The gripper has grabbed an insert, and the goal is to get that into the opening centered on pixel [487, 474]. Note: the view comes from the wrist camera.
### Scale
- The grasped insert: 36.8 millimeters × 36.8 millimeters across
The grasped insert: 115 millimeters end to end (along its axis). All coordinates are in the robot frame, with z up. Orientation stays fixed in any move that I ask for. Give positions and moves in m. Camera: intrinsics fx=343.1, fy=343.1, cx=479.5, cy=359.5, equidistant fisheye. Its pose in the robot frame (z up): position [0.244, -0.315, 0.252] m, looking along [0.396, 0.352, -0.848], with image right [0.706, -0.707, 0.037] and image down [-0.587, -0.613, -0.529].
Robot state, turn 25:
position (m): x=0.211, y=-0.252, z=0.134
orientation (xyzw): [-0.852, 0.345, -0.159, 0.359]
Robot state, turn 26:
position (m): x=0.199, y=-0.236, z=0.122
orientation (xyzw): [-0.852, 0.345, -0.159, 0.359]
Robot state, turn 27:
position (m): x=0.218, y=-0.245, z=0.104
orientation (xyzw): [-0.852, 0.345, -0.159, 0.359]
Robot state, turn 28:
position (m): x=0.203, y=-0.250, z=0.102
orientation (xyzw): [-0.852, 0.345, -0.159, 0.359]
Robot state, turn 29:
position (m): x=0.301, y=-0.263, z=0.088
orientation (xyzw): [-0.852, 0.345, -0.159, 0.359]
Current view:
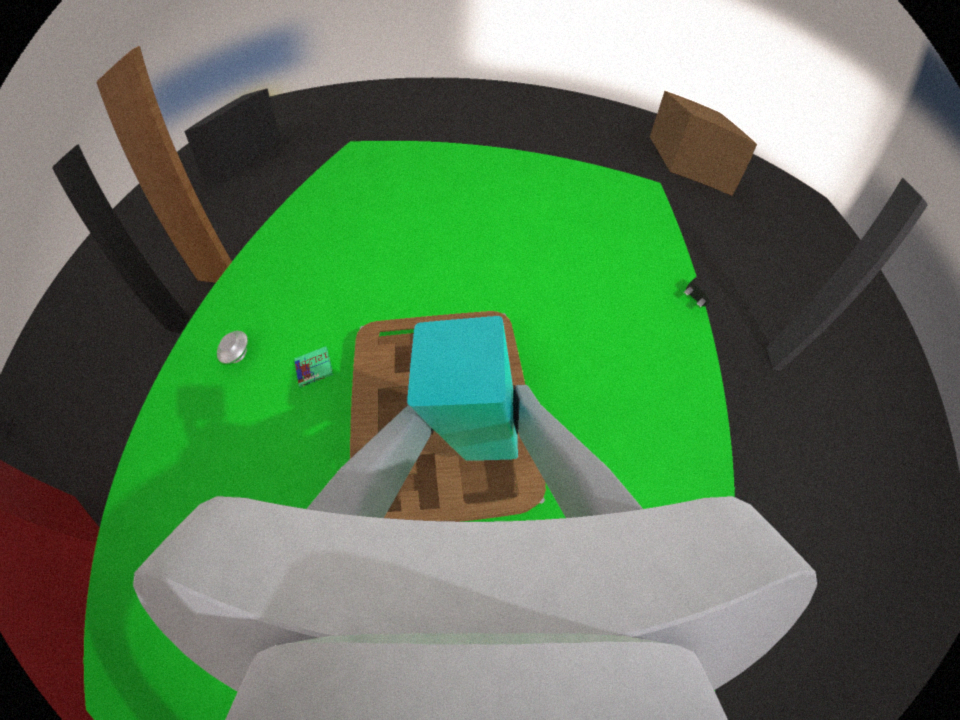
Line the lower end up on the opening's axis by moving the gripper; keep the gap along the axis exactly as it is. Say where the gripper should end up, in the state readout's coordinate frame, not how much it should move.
x=0.284, y=-0.279, z=0.088
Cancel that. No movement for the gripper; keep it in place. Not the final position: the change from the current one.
x=0.000, y=0.000, z=0.000
